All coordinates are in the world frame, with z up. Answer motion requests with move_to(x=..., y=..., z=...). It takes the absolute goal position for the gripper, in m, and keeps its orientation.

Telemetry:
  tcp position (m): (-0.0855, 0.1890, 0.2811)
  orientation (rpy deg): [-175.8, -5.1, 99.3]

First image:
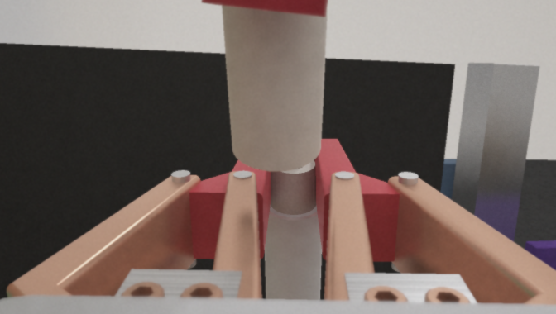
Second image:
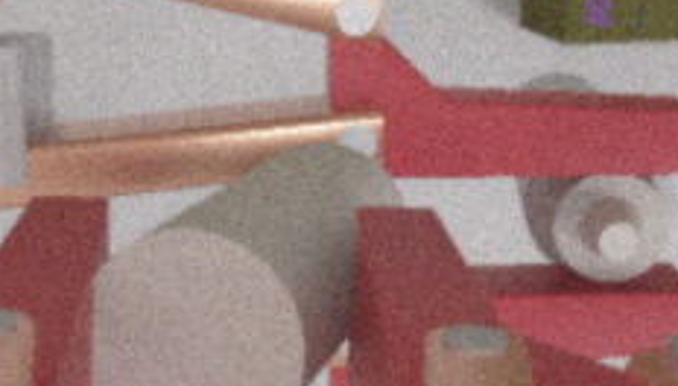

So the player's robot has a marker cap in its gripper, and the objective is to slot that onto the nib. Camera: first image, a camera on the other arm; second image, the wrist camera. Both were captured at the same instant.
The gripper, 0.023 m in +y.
move_to(x=-0.0855, y=0.2120, z=0.2811)
